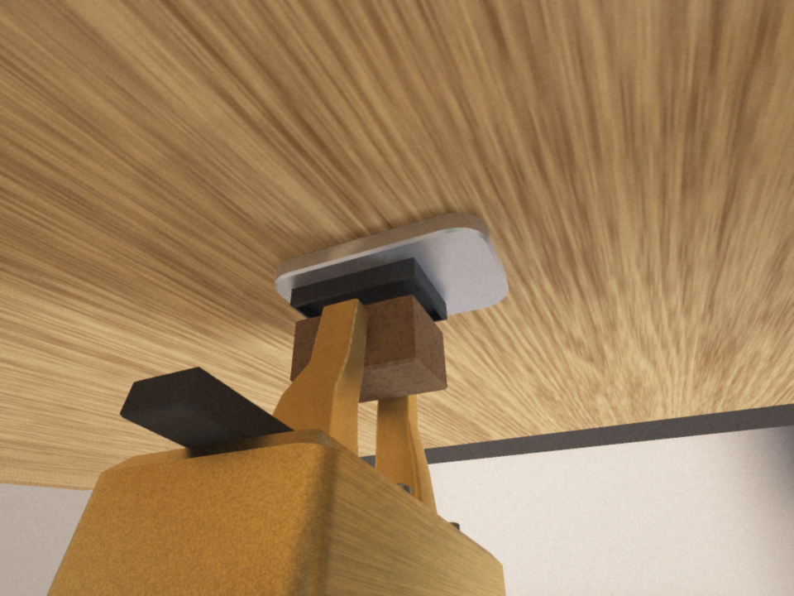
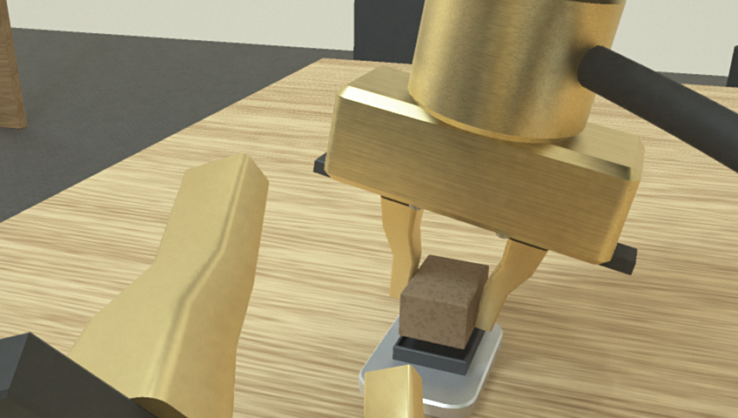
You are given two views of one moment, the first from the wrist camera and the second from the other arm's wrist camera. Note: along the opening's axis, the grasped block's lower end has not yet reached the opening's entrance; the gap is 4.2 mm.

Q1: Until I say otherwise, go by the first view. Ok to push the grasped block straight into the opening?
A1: Yes. It's lined up and straight, so guide it straight in.

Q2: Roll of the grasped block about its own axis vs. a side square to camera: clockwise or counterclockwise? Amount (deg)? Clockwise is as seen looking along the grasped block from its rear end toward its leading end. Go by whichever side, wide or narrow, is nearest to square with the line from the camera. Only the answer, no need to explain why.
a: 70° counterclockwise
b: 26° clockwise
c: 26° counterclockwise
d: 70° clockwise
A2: c
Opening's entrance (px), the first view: [371, 313]
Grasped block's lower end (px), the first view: [371, 325]
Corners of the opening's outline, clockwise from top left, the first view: [295, 307], [412, 279], [442, 319], [340, 340]
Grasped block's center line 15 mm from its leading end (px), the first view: [371, 369]
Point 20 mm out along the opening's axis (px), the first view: [371, 372]
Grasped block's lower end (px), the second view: [443, 320]
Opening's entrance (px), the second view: [443, 328]
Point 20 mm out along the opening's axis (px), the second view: [445, 287]
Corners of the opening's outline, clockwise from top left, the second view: [425, 301], [485, 313], [463, 360], [397, 345]
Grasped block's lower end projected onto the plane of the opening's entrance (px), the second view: [443, 329]
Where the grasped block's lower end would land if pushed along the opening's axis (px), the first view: [371, 313]
